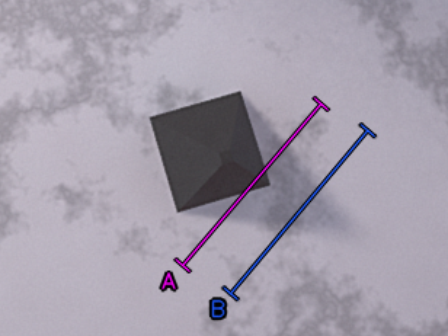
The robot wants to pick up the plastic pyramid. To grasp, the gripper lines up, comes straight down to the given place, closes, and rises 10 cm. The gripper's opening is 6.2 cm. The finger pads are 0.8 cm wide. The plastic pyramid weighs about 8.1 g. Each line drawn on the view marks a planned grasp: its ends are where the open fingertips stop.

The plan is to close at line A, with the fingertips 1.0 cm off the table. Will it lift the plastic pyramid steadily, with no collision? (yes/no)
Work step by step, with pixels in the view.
Open fingertips: [182, 265] and [321, 103]
Way in: clear.
The fingers overlap it by 0.5 cm from their tips.
They meet a corner or a slope.
That's too steep for friction to hold.
Answer: no
